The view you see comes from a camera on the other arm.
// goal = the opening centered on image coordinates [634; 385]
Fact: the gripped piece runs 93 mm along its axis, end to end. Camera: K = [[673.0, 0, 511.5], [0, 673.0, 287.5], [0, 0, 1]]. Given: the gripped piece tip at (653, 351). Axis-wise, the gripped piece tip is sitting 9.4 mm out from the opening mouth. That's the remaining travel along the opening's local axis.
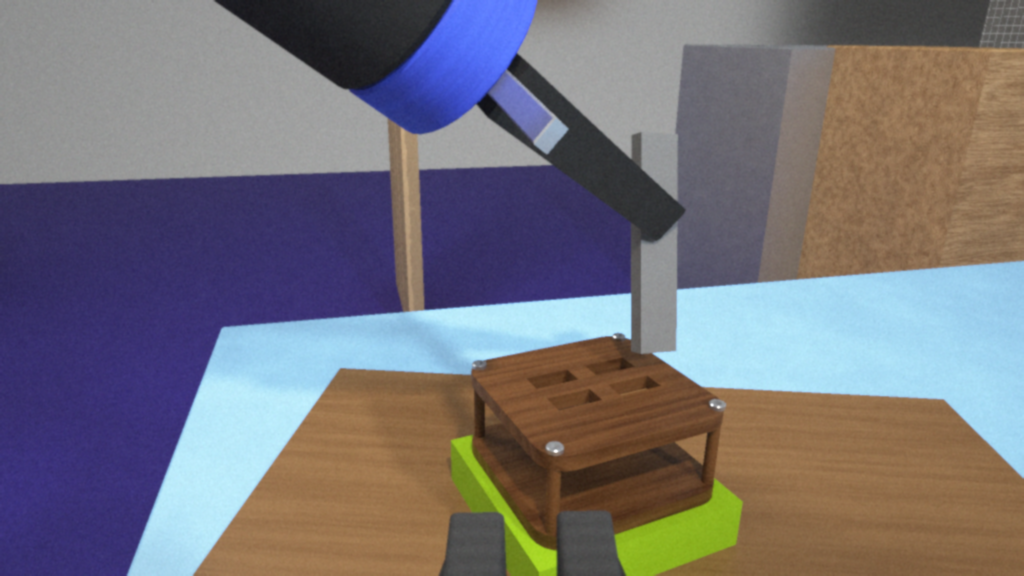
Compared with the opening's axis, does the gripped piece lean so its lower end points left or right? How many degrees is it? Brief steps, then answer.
Lower end at (653, 351)
50 mm back along its center line: (654, 235)
If it were straight, that would be at (664, 240)
The difference has a component of 10.1 px left
At about 2.44 px/mm, that's 10.1 / 2.44 = 4.1 mm
Its top leans asin(4.1 / 50) = 5° that way, so its lower end points right
=> right, 5°
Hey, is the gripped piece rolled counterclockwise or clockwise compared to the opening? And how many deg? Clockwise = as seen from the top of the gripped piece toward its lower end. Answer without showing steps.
clockwise, 4°
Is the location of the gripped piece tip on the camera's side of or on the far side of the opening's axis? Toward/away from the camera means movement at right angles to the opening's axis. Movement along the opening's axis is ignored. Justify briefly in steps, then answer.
Lower end at (653, 351), opening at (634, 385)
Gap along the axis ≈ 9.4 mm
Pushed straight in, it lands at (651, 370)
Its miss has a component of 16.4 px away from the camera
Scale that way ≈ 1.08 px/mm
Offset = 16.4 / 1.08 = 15.2 mm
=> far side
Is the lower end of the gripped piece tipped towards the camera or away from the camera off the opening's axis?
towards
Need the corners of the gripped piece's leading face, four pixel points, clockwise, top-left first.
(631, 351), (666, 348), (676, 351), (640, 353)
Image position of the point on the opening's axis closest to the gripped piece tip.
(636, 365)
